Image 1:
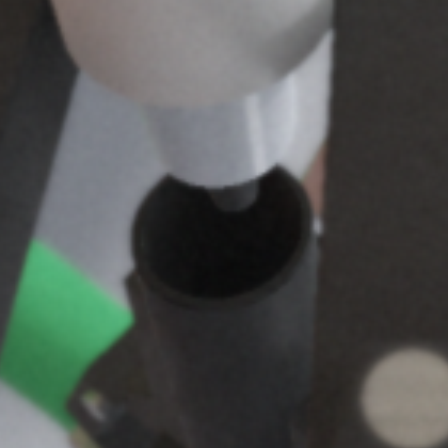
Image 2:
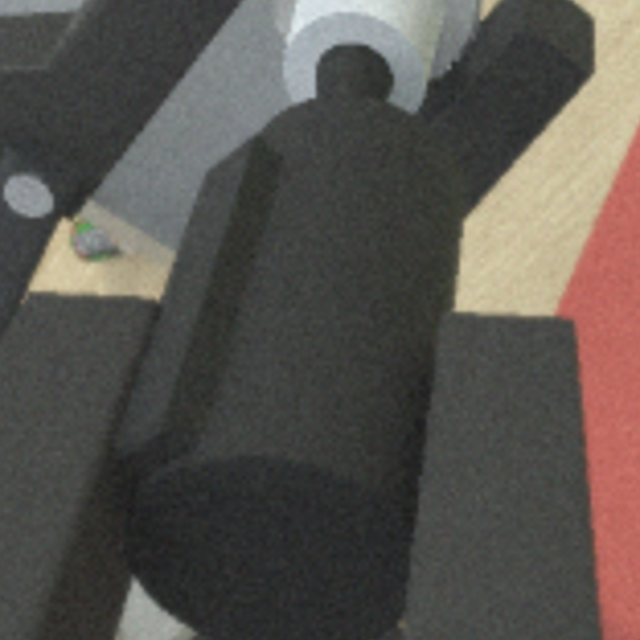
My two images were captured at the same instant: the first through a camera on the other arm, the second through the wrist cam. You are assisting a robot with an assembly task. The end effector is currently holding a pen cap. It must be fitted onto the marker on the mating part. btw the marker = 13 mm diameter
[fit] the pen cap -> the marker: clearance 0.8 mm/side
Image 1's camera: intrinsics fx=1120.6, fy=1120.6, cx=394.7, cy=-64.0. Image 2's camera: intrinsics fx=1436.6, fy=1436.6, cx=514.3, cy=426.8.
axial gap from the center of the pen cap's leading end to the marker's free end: 6.5 mm
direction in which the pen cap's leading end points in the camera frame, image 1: [0.00, -0.73, -0.68]
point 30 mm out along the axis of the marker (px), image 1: (262,357)
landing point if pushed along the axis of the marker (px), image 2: (365,144)
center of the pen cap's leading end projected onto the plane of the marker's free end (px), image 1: (214,183)
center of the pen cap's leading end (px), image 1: (222,225)
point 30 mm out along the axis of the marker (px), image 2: (277,397)
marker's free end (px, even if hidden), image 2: (339,138)
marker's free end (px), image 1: (234,192)
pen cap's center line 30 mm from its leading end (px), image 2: (293,478)
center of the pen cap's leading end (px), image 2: (355,192)
